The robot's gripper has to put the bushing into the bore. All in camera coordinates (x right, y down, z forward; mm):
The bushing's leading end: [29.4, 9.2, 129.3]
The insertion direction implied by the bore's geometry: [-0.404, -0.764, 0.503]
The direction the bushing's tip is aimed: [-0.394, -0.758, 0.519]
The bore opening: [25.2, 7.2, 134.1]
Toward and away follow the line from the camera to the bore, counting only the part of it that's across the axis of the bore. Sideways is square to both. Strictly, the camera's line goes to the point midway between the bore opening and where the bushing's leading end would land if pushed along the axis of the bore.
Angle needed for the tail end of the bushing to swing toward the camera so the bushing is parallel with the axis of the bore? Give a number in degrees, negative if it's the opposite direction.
-1.1
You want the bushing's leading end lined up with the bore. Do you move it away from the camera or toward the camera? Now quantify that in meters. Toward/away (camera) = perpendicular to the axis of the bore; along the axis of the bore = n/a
away, 0.0019 m
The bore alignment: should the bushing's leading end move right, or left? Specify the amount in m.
left, 0.0032 m
